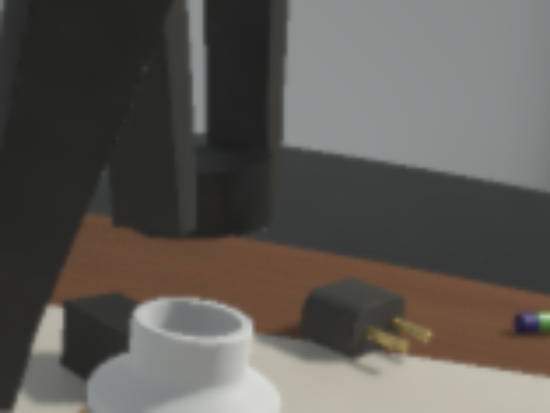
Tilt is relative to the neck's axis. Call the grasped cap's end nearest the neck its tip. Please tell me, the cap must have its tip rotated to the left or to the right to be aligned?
To the left.

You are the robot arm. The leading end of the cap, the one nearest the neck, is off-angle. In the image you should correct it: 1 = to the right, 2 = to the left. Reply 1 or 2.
2
